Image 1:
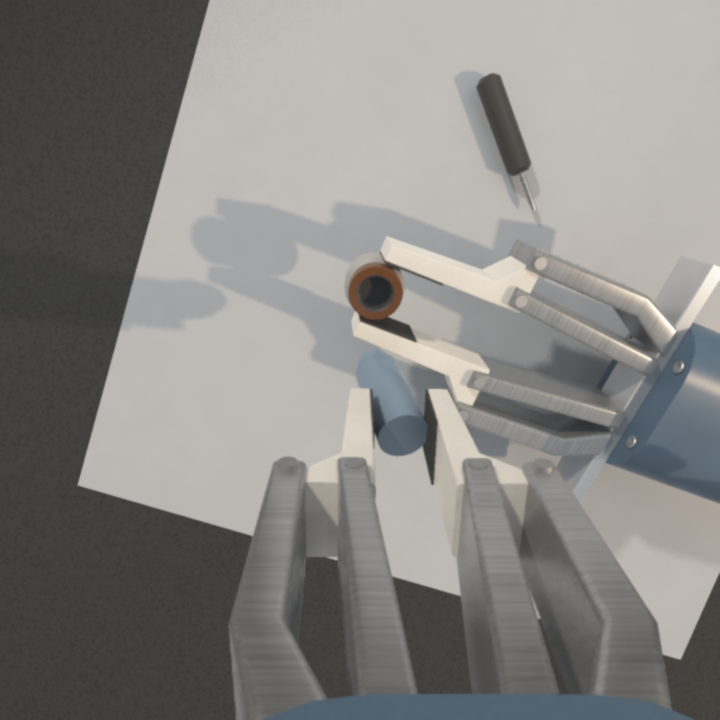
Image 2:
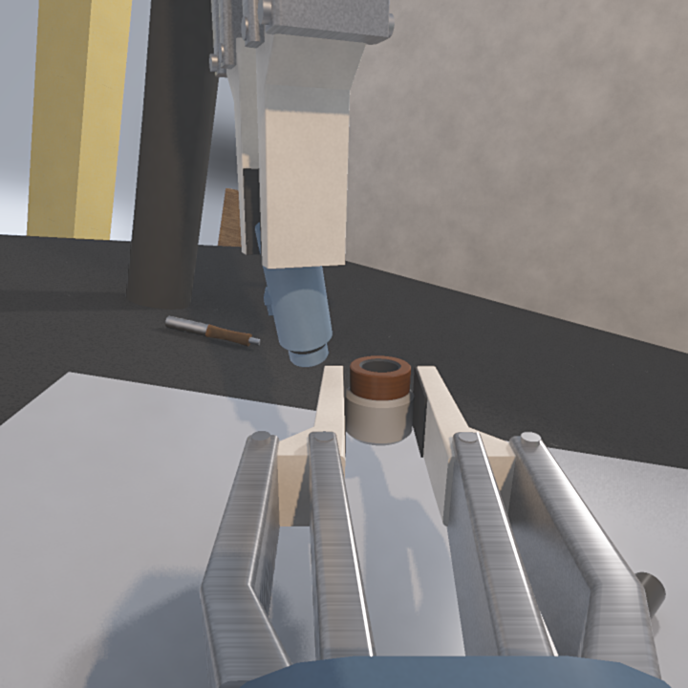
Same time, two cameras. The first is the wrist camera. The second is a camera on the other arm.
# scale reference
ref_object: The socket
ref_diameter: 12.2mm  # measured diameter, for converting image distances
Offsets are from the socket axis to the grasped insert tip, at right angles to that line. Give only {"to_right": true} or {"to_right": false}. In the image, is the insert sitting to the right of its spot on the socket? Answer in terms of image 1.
{"to_right": false}
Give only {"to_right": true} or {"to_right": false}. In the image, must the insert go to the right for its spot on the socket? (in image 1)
{"to_right": true}
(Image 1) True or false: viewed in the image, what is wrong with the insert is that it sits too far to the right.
False
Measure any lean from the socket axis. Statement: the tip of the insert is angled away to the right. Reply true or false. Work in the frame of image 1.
false
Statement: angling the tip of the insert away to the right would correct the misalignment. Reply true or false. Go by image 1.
true
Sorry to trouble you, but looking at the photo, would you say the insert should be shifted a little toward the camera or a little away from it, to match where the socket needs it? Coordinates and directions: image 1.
toward
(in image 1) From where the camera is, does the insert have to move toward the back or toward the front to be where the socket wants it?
front
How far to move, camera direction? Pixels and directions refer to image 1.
24 mm toward the camera.
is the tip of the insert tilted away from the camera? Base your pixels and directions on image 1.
no
